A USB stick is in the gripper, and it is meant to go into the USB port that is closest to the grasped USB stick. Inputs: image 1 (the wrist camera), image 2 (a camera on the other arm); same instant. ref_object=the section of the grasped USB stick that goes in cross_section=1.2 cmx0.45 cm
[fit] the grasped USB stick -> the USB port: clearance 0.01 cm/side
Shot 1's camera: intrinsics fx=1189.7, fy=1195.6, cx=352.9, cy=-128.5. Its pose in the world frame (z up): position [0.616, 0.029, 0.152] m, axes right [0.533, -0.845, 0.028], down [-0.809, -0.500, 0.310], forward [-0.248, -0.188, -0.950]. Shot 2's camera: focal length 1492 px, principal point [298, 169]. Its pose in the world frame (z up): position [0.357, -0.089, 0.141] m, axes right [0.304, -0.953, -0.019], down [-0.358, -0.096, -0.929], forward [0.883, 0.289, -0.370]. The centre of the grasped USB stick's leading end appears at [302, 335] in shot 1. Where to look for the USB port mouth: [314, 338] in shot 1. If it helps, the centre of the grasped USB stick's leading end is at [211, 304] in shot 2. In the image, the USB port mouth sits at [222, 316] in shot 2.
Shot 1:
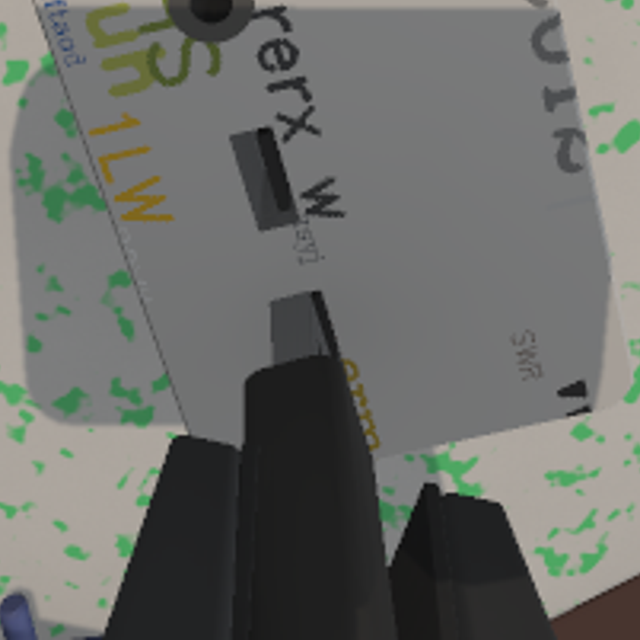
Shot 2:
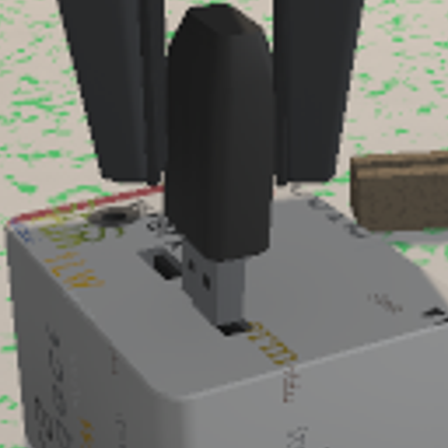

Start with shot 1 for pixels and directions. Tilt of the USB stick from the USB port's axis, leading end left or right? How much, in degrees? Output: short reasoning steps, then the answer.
Leading end at [302, 335]
30 mm back along its center line: [322, 588]
If it were straight, that would be at [298, 570]
The difference has a component of 24.0 px right
At about 11.47 px/mm, that's 24.0 / 11.47 = 2.1 mm
Its back end leans asin(2.1 / 30) = 4° that way, so its leading end points left
Answer: Left, 4 degrees
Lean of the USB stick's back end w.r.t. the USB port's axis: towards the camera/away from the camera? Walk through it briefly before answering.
If it were straight, the USB stick would be seen about 39° from end-on
It's seen about 44° from end-on
Its back end leans 44 - 39 = 5° away from the camera, so its leading end points towards the camera
Answer: Away
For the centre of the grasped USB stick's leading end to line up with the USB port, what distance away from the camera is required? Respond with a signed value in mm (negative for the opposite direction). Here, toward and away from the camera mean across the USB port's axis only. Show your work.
Shot 1: leading end at [302, 335], USB port at [314, 338]
Shot 2: leading end at [211, 304], USB port at [222, 316]
Let g be the gap along the axis, d the offset away from shot 1's camera, and s the offset to the right in shot 1
s ≈ -1.3 mm
In shot 1 it looks -0.3 mm out along the axis: 0.63 g + 0.77 d + 0.01 s = -0.3
In shot 2 it looks 1.7 mm out along the axis: 0.89 g - 0.45 d + 0.08 s = 1.7
Solving: g = 1.3 mm, d = -1.4 mm
Answer: 1.4
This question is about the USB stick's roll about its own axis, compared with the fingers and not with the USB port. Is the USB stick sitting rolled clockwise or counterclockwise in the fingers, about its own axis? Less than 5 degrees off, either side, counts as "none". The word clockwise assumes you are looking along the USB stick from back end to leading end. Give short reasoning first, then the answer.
Across its leading end, its midline runs from [283, 340] to [322, 330]
Square in the fingers, that would run from [283, 332] to [322, 338]
So it's rolled about 31° counterclockwise
Answer: Counterclockwise
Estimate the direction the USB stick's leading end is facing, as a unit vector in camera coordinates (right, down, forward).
[-0.10, -0.38, 0.92]
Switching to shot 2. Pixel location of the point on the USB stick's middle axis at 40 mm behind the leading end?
[223, 48]
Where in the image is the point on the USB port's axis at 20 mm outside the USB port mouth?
[216, 189]
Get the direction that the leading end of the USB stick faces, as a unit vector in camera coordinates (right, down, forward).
[-0.07, 0.91, 0.42]
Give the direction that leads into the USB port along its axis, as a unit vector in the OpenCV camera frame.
[0.02, 0.93, 0.37]
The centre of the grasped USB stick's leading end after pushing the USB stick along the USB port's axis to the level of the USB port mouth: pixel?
[211, 312]
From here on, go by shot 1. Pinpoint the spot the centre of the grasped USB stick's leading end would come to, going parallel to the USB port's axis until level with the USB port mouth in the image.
[302, 327]
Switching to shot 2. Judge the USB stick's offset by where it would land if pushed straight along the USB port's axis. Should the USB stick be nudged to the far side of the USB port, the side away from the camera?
No
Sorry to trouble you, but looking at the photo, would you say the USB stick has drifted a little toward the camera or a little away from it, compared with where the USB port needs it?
away
